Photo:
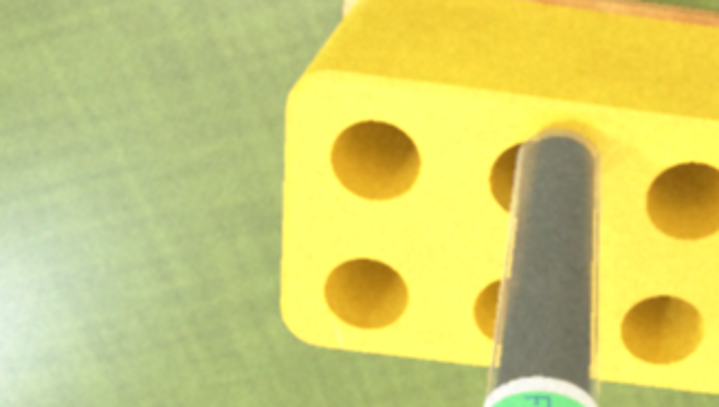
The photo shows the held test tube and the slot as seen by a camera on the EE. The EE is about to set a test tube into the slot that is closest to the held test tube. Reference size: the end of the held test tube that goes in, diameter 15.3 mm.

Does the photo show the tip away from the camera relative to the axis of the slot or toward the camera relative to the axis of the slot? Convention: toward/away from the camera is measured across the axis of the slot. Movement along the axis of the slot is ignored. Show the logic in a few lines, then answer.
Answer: Tip at (559, 158), slot at (534, 181)
Gap along the axis ≈ 1.6 mm
Pushed straight in, it lands at (559, 155)
Its miss has a component of 27.9 px toward the camera
Scale that way ≈ 4.82 px/mm
Offset = 27.9 / 4.82 = 5.8 mm
So: Toward

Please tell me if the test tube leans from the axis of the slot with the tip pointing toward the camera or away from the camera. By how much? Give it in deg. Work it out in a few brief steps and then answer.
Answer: If it were straight, the test tube would be seen about 26° from end-on
It's seen about 38° from end-on
Its tail end leans 38 - 26 = 12° away from the camera, so its tip points toward the camera
So: Toward, 12°

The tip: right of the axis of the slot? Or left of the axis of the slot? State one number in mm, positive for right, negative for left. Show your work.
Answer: Tip at (559, 158), slot at (534, 181)
Gap along the axis ≈ 1.6 mm
Pushed straight in, it lands at (559, 155)
Its miss has a component of 24.2 px right
Scale that way ≈ 5.39 px/mm
Offset = 24.2 / 5.39 = 4.5 mm
So: 4.5

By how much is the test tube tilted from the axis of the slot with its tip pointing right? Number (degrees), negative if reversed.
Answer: 1
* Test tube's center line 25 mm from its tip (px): (552, 255)
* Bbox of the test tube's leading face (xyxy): [522, 128, 597, 187]
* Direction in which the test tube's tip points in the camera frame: [0.05, -0.57, 0.82]
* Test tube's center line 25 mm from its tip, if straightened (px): (557, 229)
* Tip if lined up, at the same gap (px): (533, 185)
